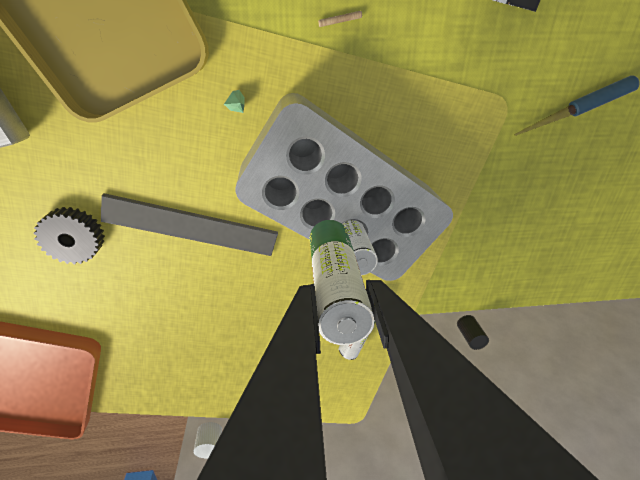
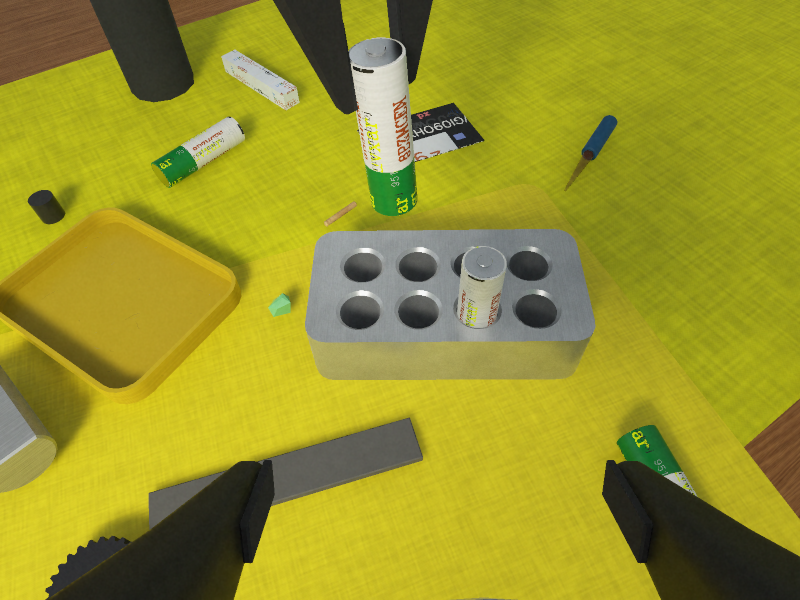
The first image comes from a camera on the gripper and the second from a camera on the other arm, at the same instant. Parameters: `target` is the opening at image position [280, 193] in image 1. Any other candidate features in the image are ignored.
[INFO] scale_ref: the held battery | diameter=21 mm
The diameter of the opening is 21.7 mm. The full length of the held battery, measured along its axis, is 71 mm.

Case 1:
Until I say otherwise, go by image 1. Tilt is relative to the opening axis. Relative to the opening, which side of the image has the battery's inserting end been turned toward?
Right
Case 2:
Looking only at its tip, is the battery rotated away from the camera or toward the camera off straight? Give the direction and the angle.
Away from the camera, 3°
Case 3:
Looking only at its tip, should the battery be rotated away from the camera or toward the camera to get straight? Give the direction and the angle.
Toward the camera, 3°
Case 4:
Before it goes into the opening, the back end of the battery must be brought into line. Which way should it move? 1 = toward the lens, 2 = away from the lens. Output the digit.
2
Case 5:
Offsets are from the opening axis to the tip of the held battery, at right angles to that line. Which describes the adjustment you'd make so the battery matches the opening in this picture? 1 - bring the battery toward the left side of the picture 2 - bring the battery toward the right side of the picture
1
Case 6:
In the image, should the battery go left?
Yes
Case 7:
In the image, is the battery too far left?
No
